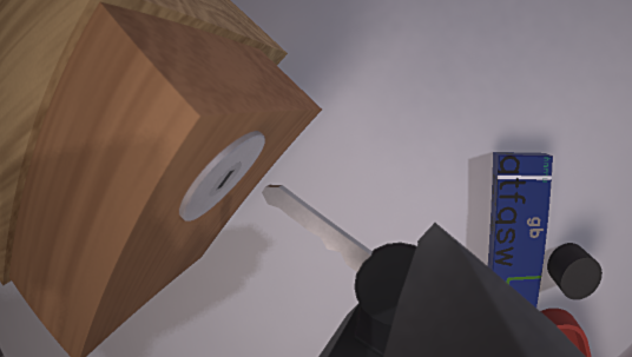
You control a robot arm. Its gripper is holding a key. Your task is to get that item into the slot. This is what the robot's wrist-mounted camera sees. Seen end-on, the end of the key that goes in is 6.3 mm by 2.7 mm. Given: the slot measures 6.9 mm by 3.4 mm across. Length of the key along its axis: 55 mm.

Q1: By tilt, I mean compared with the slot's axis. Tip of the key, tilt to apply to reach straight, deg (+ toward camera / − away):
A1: 4°
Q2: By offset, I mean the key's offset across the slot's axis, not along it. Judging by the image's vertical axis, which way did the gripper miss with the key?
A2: Up
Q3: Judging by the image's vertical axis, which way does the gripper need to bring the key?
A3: Down
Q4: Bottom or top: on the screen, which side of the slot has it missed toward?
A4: top
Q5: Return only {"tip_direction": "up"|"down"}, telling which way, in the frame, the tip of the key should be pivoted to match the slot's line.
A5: {"tip_direction": "up"}
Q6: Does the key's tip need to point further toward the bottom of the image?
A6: No
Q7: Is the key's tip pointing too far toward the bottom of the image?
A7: Yes
